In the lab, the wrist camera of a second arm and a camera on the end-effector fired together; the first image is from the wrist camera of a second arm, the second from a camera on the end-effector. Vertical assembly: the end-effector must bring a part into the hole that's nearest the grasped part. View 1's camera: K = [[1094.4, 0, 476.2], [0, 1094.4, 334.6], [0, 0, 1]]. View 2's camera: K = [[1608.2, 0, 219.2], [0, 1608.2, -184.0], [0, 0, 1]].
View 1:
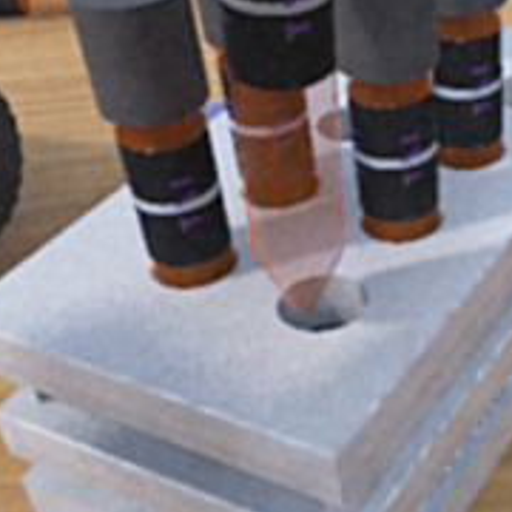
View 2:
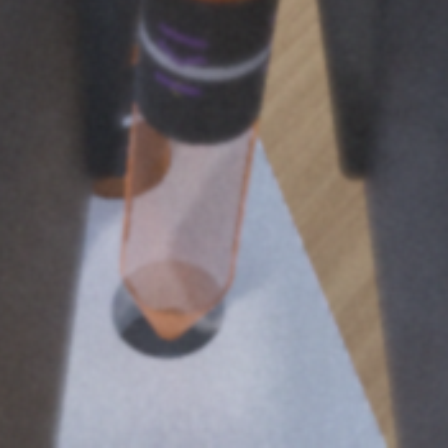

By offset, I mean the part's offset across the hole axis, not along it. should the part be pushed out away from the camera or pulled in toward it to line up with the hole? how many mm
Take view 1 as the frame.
pushed out away from the camera, 1.8 mm
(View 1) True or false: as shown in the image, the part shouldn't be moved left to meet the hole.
True
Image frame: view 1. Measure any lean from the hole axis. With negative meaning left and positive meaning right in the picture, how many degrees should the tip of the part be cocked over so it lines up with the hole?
3.4°
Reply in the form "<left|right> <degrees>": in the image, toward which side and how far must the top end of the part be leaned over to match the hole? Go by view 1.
left 3.4
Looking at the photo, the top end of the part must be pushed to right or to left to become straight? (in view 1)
left
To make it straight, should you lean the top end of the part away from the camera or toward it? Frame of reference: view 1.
away
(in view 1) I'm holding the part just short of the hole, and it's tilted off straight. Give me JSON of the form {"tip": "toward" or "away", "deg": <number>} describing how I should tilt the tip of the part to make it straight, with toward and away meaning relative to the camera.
{"tip": "toward", "deg": 4.3}
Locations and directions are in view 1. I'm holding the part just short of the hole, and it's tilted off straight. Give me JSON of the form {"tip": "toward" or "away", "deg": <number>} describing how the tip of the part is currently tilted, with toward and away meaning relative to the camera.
{"tip": "away", "deg": 4.3}
